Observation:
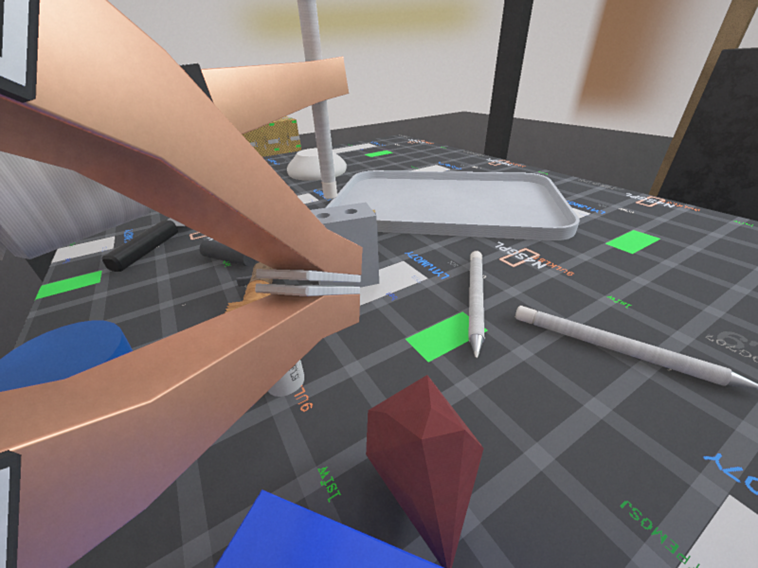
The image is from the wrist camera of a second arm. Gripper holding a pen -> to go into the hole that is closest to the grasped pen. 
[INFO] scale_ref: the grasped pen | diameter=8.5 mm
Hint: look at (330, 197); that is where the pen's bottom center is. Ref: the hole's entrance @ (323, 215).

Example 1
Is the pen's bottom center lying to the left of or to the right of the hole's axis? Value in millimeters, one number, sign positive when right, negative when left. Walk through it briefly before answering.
Bottom at (330, 197), hole at (323, 215)
Gap along the axis ≈ 11.1 mm
Pushed straight in, it lands at (332, 213)
Its miss has a component of 9.7 px right
Scale that way ≈ 1.56 px/mm
Offset = 9.7 / 1.56 = 6.2 mm
Answer: 6.2

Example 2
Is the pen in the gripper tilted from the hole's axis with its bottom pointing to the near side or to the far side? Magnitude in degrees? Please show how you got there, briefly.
If it were straight, the pen would be seen about 71° from end-on
It's seen about 68° from end-on
Its top leans 71 - 68 = 3° to the near side, so its bottom points to the far side
Answer: 3 degrees to the far side
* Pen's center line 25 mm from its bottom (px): (325, 156)
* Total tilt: 3 degrees
